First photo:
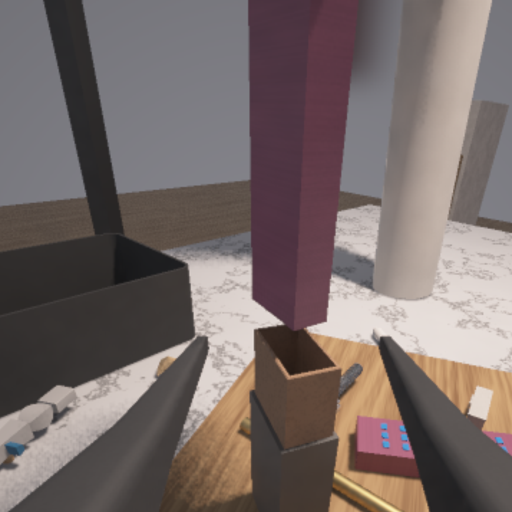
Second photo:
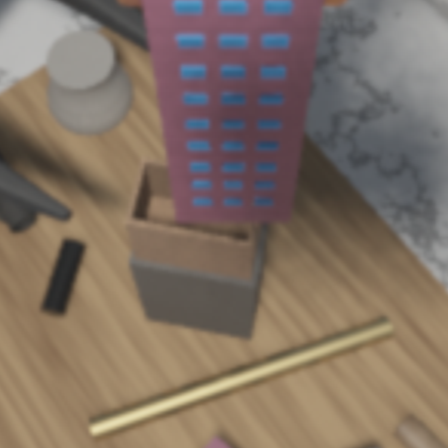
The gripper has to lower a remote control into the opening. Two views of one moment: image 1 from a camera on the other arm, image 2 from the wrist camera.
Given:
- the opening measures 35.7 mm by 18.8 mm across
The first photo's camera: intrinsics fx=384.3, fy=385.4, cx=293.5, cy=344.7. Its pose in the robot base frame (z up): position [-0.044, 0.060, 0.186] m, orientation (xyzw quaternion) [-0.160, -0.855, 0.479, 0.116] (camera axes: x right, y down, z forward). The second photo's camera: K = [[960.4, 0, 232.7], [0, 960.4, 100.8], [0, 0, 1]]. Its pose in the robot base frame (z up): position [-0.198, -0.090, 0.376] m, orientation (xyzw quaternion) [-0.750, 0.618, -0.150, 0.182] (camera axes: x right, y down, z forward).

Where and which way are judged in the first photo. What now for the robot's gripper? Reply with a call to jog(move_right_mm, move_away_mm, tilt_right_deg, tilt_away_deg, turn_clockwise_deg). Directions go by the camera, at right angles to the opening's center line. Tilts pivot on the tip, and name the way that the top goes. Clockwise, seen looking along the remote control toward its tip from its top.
jog(3.6, -11.0, 0, 0, 11)
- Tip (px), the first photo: [287, 309]
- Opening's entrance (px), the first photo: [294, 346]
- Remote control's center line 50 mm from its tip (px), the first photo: [292, 177]
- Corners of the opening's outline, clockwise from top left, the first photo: [258, 329], [298, 323], [336, 366], [289, 376]
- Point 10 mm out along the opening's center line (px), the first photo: [296, 324]
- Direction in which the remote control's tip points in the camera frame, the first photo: [-0.04, 0.86, 0.51]
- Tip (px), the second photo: [233, 197]
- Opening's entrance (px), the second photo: [196, 200]
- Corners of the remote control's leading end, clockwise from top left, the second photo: [177, 173], [288, 173], [290, 223], [176, 223]
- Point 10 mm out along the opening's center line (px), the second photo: [194, 188]
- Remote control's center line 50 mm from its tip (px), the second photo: [233, 121]
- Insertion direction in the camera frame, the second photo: [0.00, 0.46, 0.89]
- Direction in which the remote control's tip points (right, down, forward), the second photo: [0.00, 0.46, 0.89]
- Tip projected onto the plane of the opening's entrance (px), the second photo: [233, 210]
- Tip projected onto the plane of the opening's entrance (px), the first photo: [286, 332]
